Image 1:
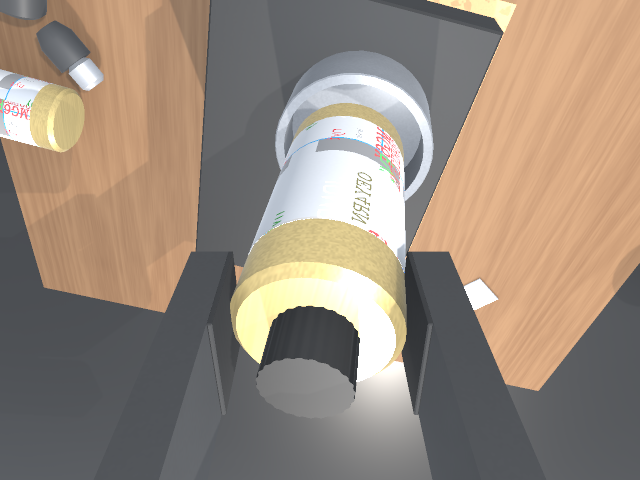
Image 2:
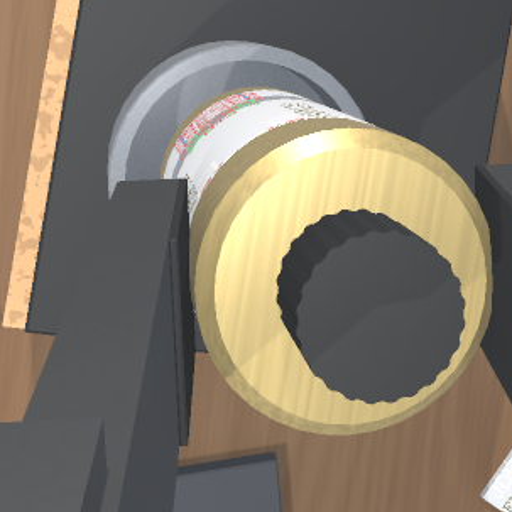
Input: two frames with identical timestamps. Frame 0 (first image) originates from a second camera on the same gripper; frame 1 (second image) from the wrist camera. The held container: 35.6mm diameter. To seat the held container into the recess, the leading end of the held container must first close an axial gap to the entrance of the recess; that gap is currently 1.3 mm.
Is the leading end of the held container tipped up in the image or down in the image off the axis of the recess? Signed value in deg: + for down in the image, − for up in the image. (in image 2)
0
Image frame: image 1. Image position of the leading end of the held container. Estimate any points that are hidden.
(347, 153)
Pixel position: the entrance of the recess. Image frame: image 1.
(352, 152)
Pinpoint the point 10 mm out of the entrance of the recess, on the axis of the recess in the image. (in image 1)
(350, 167)
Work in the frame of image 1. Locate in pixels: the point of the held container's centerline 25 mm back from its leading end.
(339, 196)
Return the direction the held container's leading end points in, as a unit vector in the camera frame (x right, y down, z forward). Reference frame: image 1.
[0.13, -0.61, 0.78]
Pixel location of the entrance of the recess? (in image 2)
(245, 179)
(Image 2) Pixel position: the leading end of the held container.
(254, 180)
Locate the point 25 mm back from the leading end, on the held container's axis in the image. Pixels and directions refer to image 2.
(277, 205)
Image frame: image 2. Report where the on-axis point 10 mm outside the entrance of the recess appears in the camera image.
(253, 188)
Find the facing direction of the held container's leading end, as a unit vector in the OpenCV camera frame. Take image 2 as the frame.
[-0.17, -0.04, 0.98]
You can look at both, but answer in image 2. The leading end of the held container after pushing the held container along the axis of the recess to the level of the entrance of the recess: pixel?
(253, 179)
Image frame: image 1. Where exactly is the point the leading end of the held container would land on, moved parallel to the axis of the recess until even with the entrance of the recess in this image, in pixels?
(347, 152)
